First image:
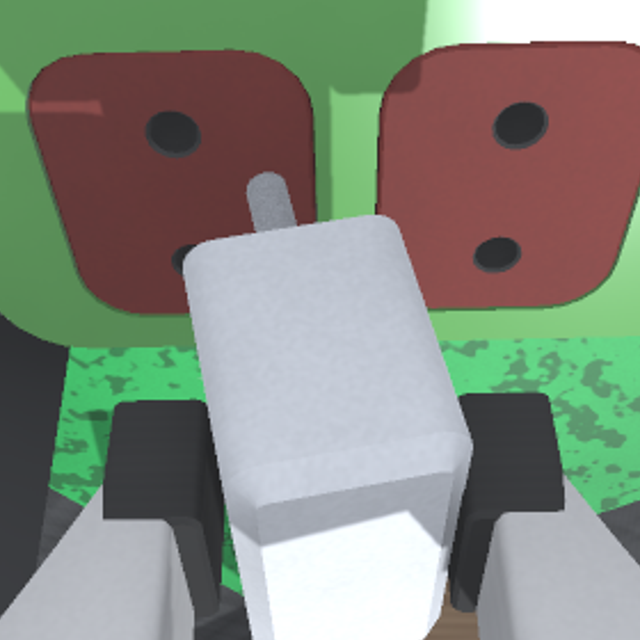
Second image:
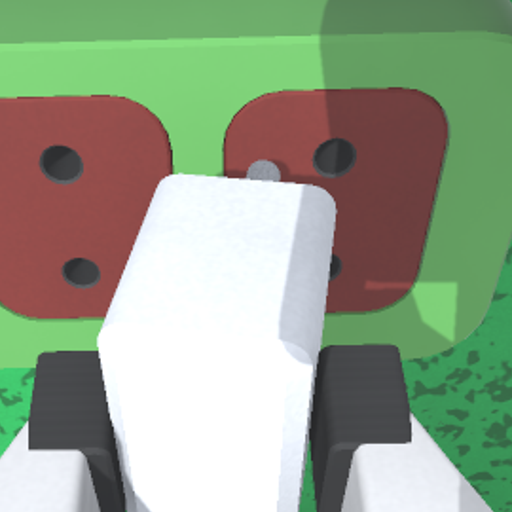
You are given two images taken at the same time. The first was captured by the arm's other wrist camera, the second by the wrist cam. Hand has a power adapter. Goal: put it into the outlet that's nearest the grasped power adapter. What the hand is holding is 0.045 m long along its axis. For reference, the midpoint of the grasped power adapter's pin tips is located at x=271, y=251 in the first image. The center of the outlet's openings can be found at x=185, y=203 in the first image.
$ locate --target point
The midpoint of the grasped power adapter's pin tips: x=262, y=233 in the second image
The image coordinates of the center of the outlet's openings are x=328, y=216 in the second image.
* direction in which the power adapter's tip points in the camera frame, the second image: [0.18, -0.77, 0.61]

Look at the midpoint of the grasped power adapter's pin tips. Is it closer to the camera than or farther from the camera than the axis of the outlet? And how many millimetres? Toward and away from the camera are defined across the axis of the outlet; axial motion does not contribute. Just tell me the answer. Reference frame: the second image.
closer, 4 mm

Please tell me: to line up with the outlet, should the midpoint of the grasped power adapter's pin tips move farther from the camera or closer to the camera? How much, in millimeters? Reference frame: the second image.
farther, 4 mm

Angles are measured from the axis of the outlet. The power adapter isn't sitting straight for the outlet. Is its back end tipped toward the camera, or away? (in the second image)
Toward
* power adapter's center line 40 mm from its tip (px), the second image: x=211, y=447
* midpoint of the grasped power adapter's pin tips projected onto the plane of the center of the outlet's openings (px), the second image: x=260, y=207
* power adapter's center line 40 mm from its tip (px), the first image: x=343, y=543

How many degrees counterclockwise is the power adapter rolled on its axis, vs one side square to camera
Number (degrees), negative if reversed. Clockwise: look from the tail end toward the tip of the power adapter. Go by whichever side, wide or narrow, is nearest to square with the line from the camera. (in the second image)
10
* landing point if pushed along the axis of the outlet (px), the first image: x=271, y=213

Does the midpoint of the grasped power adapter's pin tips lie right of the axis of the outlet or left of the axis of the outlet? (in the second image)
left
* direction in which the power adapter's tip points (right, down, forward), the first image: [-0.20, -0.85, 0.49]
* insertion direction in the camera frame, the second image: [-0.01, -0.78, 0.62]

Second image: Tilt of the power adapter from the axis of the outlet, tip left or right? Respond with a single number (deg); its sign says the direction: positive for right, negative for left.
11

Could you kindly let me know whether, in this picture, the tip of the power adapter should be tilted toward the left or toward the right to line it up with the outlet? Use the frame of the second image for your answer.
The tip should be tilted toward the left.
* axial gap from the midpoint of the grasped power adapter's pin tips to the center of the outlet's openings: 6 mm
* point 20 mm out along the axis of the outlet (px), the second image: x=342, y=306
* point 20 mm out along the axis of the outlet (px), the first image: x=174, y=331

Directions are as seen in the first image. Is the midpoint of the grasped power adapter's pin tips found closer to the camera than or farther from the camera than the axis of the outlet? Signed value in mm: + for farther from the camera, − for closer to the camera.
0

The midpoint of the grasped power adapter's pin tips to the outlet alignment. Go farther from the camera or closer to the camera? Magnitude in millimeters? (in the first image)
0 mm
